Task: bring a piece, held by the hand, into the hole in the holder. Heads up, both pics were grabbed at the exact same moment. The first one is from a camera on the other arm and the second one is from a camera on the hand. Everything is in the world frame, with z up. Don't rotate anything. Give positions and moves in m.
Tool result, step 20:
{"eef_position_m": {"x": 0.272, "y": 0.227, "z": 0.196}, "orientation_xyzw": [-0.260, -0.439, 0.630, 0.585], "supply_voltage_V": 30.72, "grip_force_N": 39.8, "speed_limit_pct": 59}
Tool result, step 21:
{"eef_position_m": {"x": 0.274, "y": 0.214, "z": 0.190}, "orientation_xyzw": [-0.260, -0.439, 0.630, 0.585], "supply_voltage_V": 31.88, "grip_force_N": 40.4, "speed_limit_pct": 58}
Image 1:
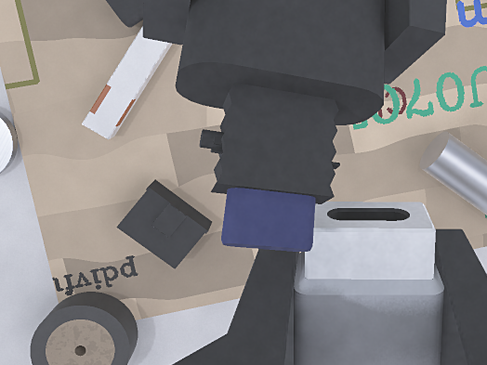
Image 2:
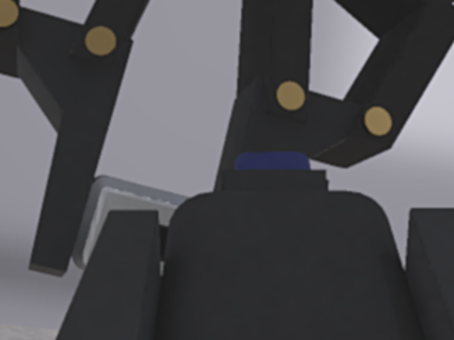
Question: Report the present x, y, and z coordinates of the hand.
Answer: {"x": 0.274, "y": 0.214, "z": 0.190}
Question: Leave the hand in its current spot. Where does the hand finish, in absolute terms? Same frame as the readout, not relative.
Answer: {"x": 0.274, "y": 0.214, "z": 0.190}
